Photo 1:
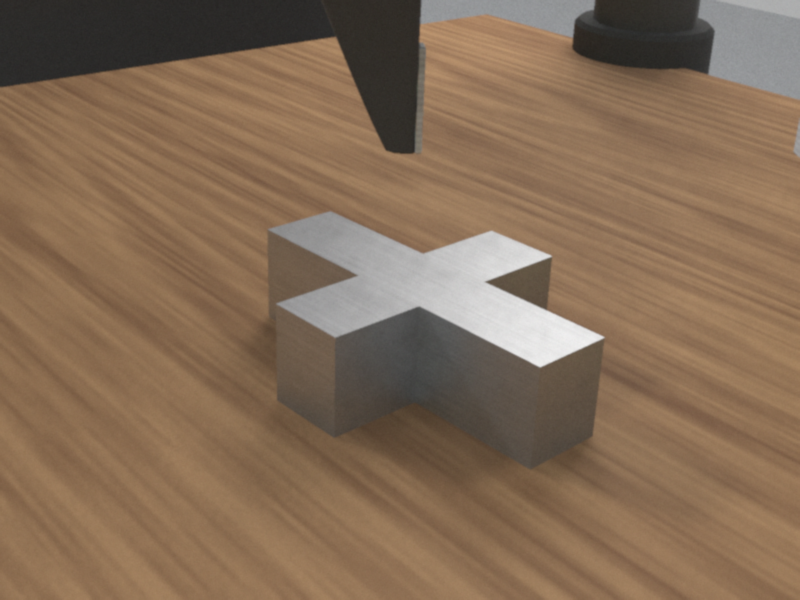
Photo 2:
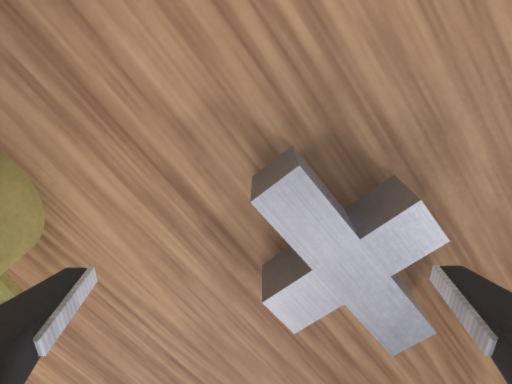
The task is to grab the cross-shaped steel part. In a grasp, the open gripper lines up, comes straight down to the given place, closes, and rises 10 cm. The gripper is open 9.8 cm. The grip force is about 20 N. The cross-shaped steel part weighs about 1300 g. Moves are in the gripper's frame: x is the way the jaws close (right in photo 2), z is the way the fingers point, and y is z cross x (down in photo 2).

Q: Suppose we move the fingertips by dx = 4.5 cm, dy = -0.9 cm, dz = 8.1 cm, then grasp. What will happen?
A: It slips out as the fingers close.
